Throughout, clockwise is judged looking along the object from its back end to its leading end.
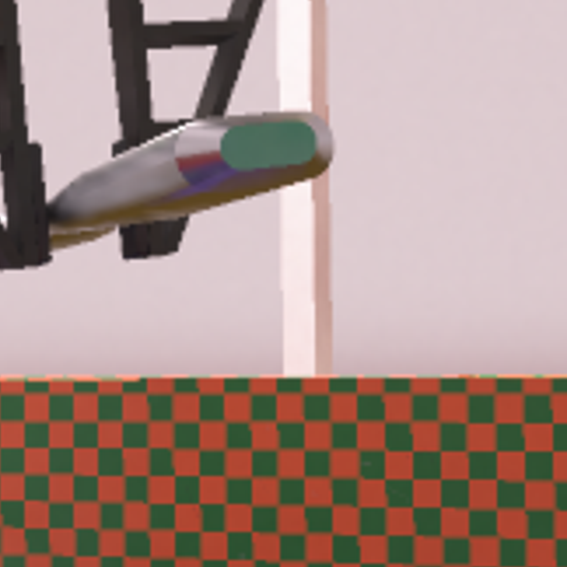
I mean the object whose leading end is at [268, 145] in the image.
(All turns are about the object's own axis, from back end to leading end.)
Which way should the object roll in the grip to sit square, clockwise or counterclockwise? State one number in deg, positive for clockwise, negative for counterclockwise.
-1
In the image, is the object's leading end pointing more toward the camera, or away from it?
Toward
